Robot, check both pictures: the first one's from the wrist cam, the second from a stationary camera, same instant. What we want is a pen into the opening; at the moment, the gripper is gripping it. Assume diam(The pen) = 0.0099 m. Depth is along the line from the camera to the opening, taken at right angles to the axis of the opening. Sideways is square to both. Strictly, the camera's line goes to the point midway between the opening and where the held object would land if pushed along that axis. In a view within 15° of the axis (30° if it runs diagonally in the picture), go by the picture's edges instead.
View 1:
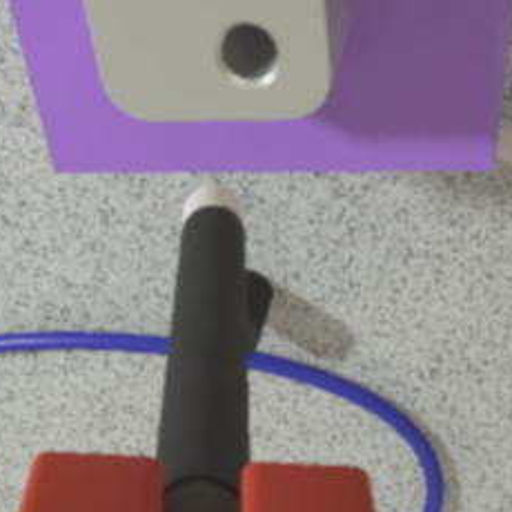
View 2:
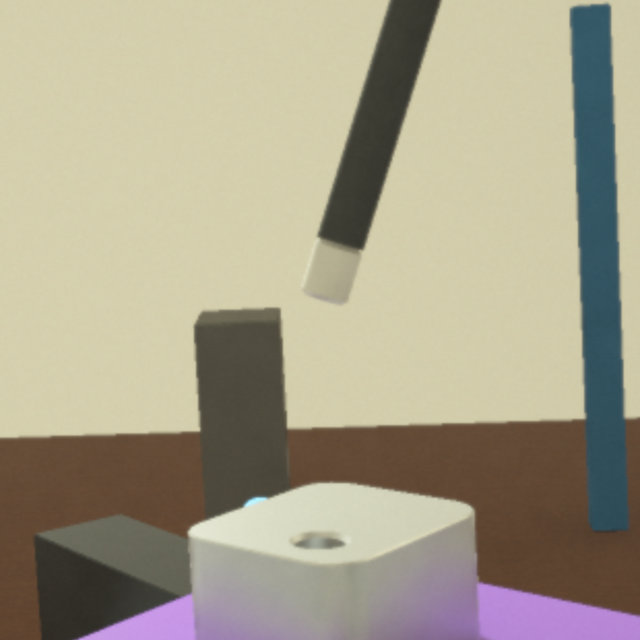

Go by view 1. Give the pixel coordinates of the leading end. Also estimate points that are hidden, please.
(214, 212)
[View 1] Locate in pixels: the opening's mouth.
(247, 55)
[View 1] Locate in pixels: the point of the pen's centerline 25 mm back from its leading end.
(211, 265)
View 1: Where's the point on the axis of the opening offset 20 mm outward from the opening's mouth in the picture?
(225, 108)
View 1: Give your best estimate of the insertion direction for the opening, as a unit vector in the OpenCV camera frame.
[0.19, -0.73, 0.66]
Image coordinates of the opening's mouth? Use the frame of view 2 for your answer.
(319, 540)
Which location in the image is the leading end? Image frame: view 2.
(322, 299)
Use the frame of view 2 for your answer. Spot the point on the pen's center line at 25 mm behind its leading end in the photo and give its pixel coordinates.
(359, 182)
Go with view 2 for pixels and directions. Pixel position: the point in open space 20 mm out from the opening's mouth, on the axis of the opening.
(314, 447)
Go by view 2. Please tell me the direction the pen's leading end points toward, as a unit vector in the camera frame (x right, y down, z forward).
[-0.28, 0.96, 0.09]
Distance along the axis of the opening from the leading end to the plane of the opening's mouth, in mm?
52 mm
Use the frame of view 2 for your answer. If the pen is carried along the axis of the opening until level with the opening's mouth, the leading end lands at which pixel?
(336, 545)
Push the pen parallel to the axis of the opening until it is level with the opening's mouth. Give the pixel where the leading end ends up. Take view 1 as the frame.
(273, 59)
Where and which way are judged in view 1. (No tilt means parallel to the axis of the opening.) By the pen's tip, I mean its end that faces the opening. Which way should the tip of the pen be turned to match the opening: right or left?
Right
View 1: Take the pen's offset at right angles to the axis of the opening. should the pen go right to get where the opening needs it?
no
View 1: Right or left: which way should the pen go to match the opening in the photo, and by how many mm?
Left, 5 mm
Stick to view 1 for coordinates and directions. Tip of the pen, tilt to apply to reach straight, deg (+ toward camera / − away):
20°
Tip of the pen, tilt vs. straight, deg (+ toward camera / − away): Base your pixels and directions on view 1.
-20°
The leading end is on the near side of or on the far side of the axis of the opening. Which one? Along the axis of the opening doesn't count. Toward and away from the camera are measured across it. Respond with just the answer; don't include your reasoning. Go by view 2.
near side
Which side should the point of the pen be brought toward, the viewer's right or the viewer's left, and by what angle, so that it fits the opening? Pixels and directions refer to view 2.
The viewer's right, 20°
